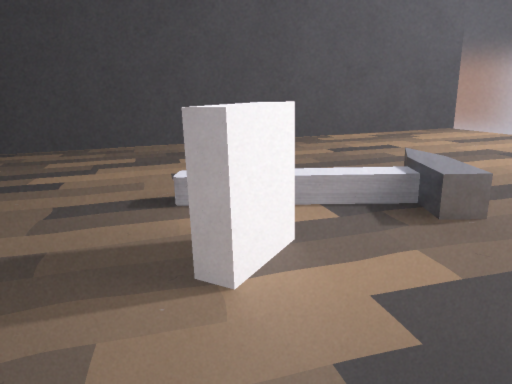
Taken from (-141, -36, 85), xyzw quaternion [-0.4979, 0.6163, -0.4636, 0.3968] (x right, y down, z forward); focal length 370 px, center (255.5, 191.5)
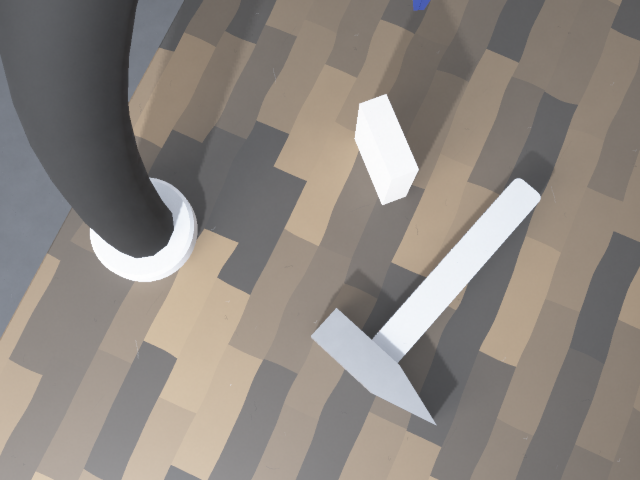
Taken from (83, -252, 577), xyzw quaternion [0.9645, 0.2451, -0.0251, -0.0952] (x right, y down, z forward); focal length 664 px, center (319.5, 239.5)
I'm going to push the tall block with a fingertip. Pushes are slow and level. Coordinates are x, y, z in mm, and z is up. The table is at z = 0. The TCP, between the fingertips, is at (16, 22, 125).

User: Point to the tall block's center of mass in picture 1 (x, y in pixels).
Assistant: (247, 184)

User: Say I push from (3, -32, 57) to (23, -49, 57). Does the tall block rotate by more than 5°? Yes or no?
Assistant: No
